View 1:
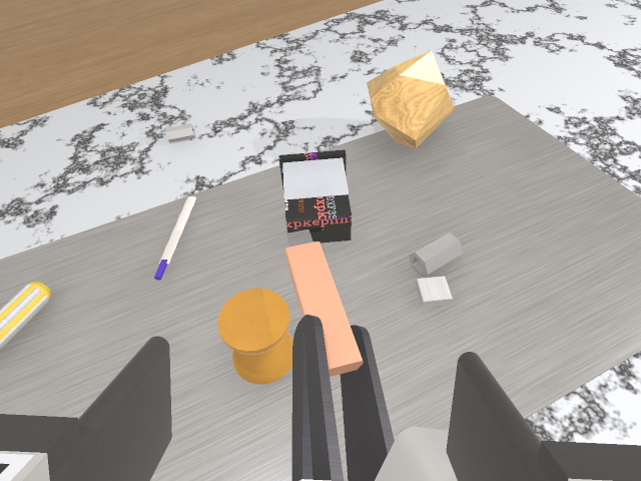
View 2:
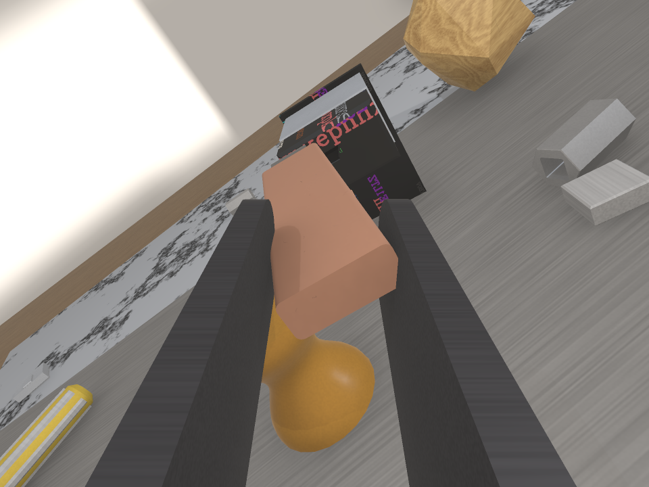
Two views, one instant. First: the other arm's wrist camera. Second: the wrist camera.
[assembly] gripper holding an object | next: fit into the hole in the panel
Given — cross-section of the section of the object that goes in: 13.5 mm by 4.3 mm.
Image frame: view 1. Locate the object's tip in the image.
(297, 233)
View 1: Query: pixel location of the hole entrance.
(311, 230)
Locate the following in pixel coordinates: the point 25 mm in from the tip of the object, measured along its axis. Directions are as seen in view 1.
(308, 266)
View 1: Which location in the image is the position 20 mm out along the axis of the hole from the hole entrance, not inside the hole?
(314, 256)
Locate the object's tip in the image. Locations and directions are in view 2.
(290, 159)
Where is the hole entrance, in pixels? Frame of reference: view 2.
(325, 159)
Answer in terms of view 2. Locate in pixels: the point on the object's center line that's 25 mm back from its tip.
(298, 180)
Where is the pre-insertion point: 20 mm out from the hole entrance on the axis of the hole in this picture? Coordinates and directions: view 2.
(326, 180)
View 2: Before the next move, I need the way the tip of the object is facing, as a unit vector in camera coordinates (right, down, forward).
[-0.16, -0.42, 0.89]
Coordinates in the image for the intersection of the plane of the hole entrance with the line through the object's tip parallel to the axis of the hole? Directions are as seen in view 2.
(292, 150)
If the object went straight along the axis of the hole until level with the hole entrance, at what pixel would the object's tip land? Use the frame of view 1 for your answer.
(296, 221)
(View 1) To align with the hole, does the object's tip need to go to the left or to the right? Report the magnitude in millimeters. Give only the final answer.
8.6 mm right
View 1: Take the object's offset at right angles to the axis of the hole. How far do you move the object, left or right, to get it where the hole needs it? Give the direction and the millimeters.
8.6 mm right
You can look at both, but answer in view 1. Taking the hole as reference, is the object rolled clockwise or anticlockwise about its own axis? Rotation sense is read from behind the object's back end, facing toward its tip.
Clockwise
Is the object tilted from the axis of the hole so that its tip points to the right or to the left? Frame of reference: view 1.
Left
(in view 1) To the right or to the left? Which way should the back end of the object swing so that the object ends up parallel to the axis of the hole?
Left
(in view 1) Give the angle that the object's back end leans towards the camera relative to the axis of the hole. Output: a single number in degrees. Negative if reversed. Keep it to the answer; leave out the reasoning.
0
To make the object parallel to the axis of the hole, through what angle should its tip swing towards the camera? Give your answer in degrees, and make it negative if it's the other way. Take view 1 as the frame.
0
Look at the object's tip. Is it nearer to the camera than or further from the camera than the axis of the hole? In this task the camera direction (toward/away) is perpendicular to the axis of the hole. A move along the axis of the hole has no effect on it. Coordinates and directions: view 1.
Nearer
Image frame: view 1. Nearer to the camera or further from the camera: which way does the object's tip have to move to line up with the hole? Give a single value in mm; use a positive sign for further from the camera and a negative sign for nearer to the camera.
9.0
